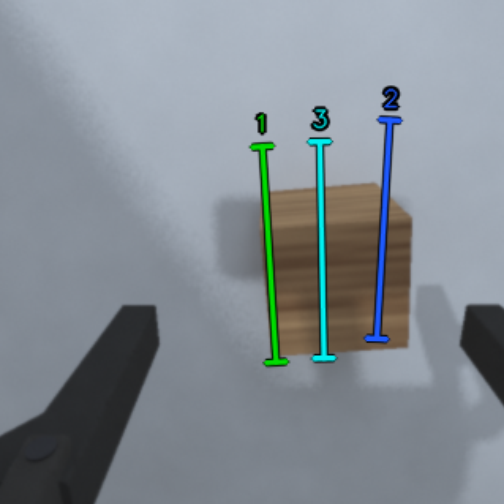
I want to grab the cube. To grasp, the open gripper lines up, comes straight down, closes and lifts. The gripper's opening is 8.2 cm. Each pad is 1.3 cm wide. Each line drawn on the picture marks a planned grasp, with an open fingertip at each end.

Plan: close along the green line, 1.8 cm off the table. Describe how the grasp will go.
It's held firmly, and lifts cleanly.
